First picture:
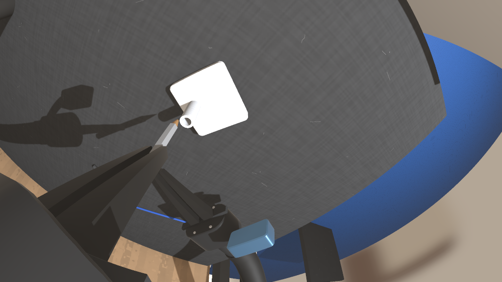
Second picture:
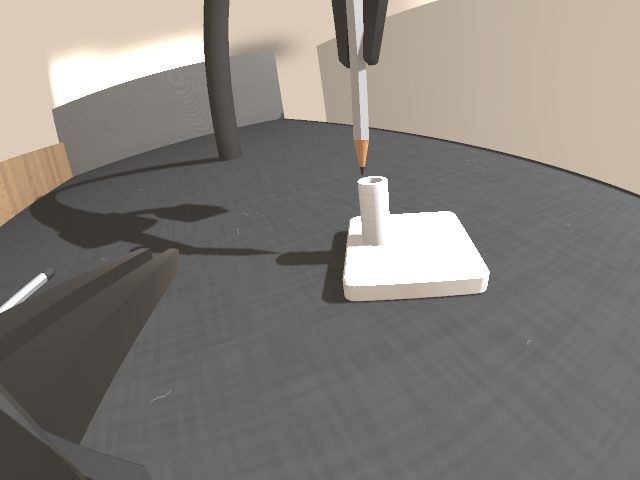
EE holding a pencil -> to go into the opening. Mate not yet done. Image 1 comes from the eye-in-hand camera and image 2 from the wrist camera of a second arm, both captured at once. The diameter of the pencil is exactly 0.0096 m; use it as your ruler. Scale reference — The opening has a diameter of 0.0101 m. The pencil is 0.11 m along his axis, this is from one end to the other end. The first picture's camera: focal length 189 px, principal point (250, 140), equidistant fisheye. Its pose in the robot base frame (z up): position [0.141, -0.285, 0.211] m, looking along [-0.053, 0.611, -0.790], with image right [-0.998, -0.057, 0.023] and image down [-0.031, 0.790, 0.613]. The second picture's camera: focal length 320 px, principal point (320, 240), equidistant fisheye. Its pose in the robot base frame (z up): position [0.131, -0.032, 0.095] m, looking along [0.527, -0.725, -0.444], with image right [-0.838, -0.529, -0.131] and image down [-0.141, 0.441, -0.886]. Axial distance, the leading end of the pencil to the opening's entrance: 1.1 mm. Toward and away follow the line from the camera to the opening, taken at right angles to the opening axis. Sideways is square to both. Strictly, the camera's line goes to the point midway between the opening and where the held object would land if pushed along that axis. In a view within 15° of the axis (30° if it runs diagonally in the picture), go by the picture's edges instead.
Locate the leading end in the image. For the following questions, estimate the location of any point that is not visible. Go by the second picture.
(362, 175)
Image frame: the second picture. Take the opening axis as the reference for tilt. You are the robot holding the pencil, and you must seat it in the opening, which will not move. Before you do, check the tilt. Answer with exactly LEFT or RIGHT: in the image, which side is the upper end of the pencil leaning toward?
RIGHT
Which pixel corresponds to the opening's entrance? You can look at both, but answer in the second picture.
(372, 180)
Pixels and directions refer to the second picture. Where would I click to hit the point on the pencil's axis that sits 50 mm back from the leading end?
(359, 84)
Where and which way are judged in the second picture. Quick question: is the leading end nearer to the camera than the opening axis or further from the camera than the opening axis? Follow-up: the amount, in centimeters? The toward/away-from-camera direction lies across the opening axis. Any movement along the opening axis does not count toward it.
Further, 0.74 cm
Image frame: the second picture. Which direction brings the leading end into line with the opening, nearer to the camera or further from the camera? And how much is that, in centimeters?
Nearer, 0.74 cm
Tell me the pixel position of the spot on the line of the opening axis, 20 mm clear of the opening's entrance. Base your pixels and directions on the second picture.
(369, 143)
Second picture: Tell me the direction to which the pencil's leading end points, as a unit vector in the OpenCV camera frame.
[0.05, 0.93, 0.36]
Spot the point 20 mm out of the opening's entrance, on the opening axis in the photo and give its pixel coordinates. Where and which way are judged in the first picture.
(181, 132)
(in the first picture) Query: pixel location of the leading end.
(178, 118)
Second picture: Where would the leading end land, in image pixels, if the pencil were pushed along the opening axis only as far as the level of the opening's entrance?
(362, 177)
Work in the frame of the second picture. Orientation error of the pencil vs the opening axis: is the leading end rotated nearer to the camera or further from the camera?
Nearer
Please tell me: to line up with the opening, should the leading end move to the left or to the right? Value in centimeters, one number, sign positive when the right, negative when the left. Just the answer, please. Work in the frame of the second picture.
0.53
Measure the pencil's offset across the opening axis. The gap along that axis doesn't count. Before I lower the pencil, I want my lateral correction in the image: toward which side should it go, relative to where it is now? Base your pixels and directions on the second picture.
The right.
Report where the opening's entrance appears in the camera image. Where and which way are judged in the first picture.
(186, 121)
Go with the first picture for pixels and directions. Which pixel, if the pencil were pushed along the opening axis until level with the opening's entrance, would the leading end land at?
(179, 118)
